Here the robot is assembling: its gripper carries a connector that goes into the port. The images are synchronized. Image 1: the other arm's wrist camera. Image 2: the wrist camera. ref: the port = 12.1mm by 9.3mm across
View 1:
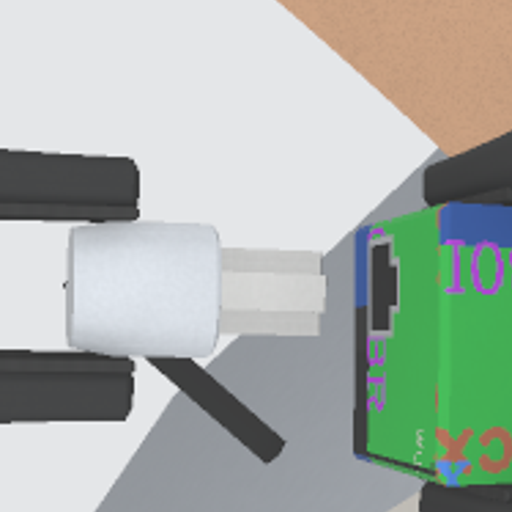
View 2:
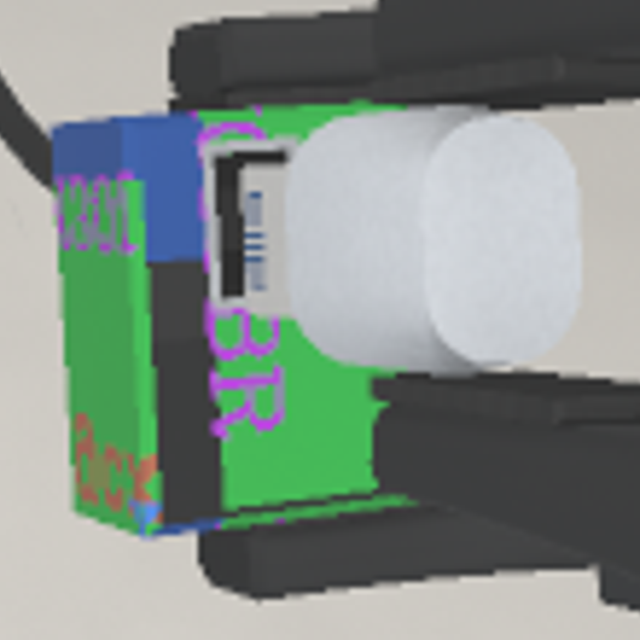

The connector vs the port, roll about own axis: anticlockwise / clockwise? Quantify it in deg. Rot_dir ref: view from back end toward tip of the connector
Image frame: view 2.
Clockwise, 2°
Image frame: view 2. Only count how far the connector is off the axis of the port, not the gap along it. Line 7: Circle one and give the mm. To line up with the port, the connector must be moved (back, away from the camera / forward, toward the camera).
Back, away from the camera, 2.2 mm
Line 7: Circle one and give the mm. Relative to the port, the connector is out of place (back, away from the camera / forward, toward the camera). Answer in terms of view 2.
Forward, toward the camera, 2.2 mm
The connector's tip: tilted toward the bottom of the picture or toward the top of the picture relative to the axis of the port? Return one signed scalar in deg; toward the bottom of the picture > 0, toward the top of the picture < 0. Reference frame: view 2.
0
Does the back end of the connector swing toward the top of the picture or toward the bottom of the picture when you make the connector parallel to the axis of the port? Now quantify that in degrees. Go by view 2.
0°
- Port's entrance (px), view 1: [380, 287]
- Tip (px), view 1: [314, 294]
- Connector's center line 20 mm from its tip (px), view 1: [175, 289]
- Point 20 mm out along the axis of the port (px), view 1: [245, 283]
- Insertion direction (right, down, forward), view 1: [0.99, 0.01, 0.17]
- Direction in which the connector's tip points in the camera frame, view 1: [0.99, 0.02, 0.16]
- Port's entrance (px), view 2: [255, 223]
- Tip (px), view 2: [280, 239]
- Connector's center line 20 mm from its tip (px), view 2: [399, 240]
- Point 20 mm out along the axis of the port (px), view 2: [367, 224]
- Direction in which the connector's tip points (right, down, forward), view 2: [-0.23, 0.00, 0.97]
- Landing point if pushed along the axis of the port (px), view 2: [231, 238]
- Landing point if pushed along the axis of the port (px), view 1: [374, 295]
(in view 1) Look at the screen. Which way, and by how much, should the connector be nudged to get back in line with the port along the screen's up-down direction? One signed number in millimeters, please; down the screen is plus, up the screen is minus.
-1.2 mm
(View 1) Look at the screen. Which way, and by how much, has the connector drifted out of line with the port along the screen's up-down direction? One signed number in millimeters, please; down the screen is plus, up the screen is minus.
+1.2 mm
